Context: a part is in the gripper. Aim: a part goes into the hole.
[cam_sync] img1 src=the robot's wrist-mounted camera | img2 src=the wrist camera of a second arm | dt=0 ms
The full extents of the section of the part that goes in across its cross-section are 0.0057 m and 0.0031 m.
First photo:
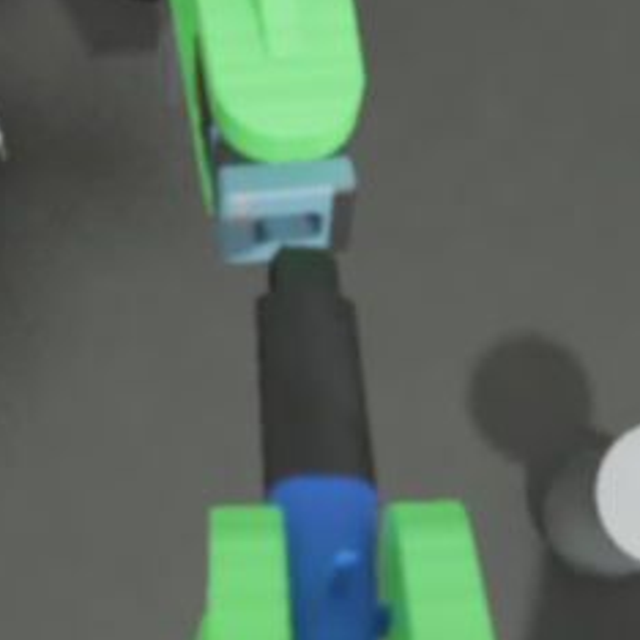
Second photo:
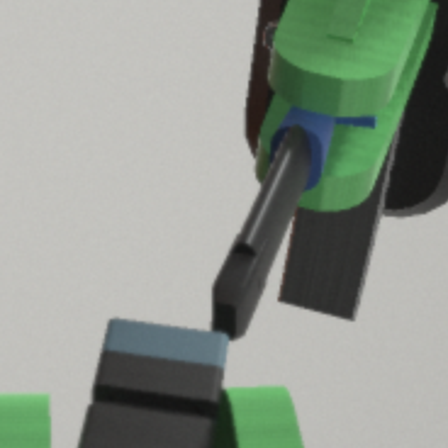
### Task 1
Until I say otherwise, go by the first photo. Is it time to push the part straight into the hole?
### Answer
Not yet. Swing the part's back end 5° right and 12° away from the camera, pivoting on its tip. Twist it 6° counterclockwise, as seen from its back end. Move the part 0.0006 m left and 0.0041 m away from the camera. Then slide it straight in.
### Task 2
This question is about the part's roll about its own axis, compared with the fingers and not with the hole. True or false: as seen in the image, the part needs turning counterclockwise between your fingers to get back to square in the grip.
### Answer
True
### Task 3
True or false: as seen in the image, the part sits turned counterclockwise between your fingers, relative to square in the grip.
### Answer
False
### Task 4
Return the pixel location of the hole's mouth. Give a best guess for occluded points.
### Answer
[288, 227]
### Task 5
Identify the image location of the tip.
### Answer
[301, 254]
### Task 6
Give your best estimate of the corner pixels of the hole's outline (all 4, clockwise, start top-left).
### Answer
[253, 217], [324, 210], [321, 238], [252, 244]
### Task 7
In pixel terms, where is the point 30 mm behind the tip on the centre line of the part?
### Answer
[324, 533]
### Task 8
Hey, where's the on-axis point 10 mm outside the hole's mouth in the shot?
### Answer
[306, 316]
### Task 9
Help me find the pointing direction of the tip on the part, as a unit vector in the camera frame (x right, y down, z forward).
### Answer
[-0.02, -0.58, 0.81]
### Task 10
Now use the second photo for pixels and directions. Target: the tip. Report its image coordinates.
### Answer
[223, 322]
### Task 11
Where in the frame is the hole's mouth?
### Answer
[164, 371]
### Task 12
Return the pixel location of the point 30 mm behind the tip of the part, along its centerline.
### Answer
[301, 145]
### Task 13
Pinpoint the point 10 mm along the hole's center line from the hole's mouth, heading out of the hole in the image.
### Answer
[180, 285]
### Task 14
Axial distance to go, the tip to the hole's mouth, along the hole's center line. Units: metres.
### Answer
0.0065 m
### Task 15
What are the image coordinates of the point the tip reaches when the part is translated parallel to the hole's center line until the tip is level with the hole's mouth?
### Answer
[214, 379]
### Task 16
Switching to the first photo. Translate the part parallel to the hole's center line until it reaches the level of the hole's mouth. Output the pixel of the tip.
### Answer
[289, 198]
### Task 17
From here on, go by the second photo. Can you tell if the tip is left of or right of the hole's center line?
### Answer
Right
